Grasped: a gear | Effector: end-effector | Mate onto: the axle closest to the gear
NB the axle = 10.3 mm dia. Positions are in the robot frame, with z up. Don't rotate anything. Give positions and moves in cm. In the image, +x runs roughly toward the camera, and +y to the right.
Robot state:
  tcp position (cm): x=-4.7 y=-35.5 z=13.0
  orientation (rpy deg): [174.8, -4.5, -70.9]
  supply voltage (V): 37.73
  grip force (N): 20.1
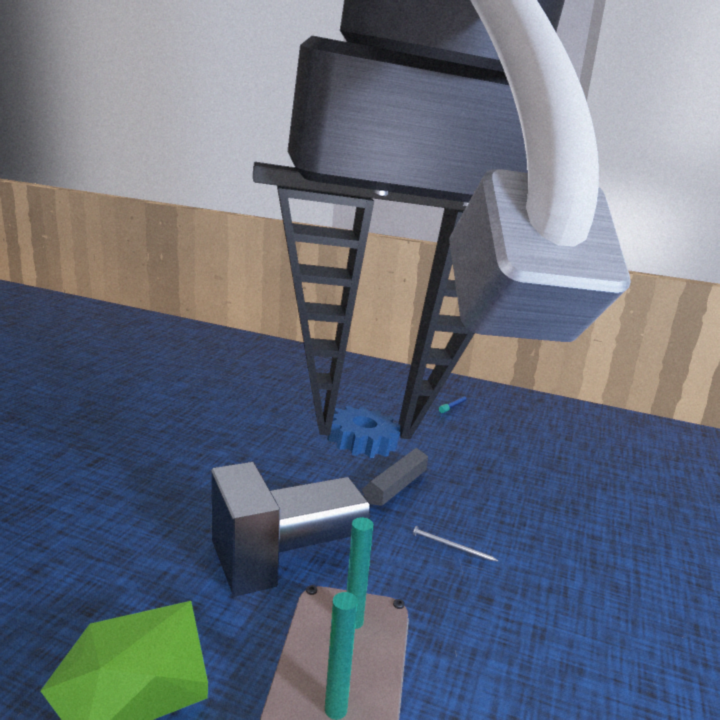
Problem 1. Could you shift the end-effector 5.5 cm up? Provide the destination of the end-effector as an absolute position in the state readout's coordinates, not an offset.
x=-4.7 y=-35.5 z=18.5

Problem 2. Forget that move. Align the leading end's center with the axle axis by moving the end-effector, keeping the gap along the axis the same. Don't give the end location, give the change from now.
x=0.1 y=0.4 z=0.0

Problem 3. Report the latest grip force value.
20.1 N
